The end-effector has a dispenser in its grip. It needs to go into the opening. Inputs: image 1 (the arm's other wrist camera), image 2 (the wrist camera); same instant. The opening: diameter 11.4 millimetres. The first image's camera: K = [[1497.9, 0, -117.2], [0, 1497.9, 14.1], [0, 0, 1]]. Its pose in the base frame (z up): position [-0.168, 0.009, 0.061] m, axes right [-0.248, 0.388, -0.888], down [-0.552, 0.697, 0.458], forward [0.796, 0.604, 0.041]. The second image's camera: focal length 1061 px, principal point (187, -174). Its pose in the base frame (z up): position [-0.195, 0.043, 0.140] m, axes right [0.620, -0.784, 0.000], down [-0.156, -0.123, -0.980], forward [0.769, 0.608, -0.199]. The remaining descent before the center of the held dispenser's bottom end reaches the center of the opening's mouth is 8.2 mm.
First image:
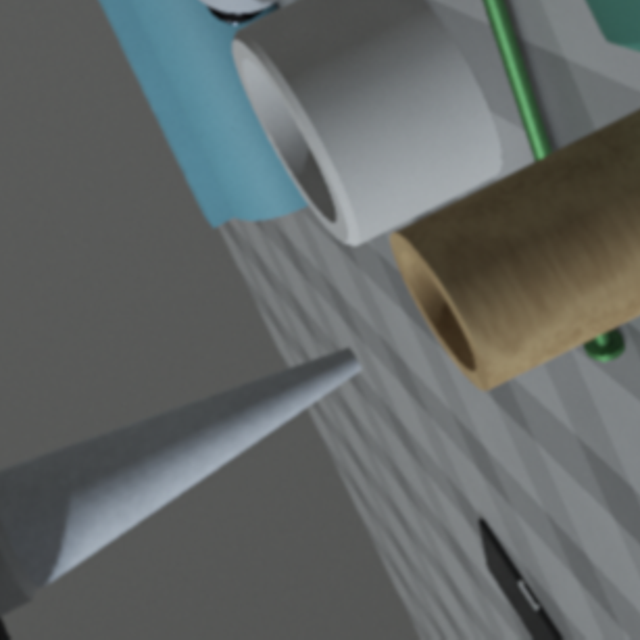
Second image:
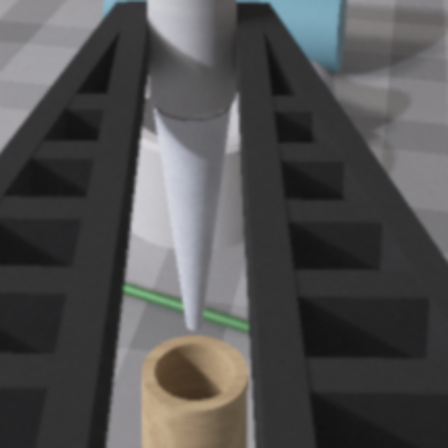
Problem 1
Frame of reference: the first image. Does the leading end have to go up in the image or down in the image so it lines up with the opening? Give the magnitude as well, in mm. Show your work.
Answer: Leading end at (355, 358), opening at (437, 310)
Gap along the axis ≈ 8.2 mm
Pushed straight in, it lands at (443, 314)
Its miss has a component of 5.8 px down in the image
Scale that way ≈ 12.45 px/mm
Offset = 5.8 / 12.45 = 0.5 mm
Answer: Up, 0.5 mm
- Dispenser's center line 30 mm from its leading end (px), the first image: (41, 516)
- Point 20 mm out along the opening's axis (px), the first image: (227, 415)
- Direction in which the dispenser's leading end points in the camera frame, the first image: [0.88, -0.47, -0.05]
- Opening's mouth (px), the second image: (194, 371)
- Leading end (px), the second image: (194, 325)
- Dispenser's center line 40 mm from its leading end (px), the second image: (192, 50)
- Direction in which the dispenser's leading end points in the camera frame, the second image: [0.01, 0.98, 0.19]
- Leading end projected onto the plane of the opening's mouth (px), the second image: (194, 378)
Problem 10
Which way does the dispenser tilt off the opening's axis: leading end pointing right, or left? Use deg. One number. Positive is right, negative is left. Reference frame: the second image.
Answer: 0
